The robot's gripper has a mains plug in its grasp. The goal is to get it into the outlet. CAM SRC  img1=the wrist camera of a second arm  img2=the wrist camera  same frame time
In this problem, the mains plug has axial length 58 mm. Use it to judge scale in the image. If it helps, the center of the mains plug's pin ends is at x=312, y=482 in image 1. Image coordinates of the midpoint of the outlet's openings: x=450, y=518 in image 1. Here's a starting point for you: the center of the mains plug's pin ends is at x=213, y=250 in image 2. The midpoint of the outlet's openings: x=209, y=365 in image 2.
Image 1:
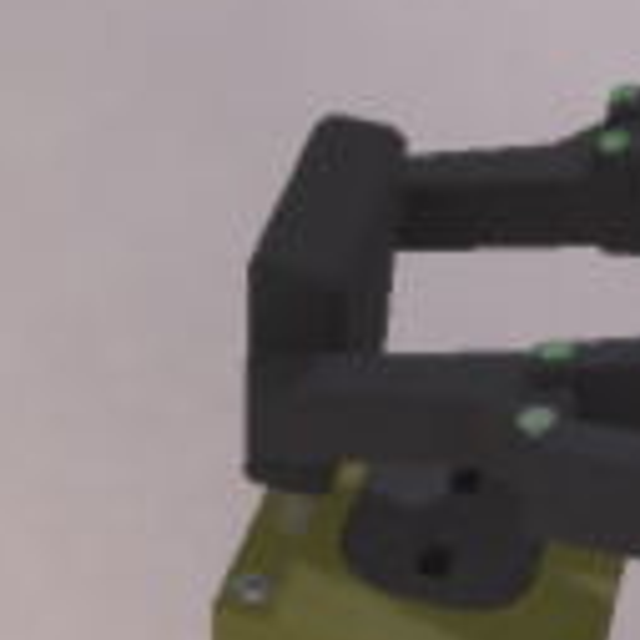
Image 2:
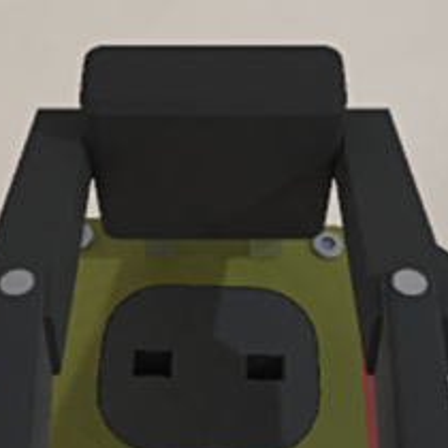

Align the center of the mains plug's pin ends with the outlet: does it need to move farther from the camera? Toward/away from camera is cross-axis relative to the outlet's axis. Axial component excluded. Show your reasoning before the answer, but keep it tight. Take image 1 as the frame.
Image 1: tip at x=312, y=482, outlet at x=450, y=518
Image 2: tip at x=213, y=250, outlet at x=209, y=365
Let g be the gap along the axis, d the offset away from image 1's camera, and s the offset to the right in image 1
s ≈ -24.6 mm
In image 1 it looks 2.4 mm out along the axis: 0.74 g + 0.68 d + 0.04 s = 2.4
In image 2 it looks 0.0 mm across the axis (right is positive): 0.98 d + 0.18 s = 0.0
Solving: g = 0.4 mm, d = 4.5 mm
Answer: no
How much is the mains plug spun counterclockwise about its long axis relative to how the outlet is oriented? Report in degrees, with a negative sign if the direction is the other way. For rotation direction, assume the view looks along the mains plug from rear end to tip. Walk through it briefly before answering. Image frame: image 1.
Across its tip, its midline runs from x=301, y=480 to x=323, y=485
Matched to the outlet, that would run from x=301, y=479 to x=323, y=485
So it's rolled about 2° counterclockwise
Answer: 2
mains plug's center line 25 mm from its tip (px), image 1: x=320, y=369
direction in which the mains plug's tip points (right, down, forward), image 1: [-0.09, 0.61, 0.79]
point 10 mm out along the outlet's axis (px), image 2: x=210, y=343
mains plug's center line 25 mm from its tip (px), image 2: x=213, y=184
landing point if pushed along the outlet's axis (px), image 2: x=213, y=251
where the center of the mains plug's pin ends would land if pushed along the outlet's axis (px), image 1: x=312, y=484
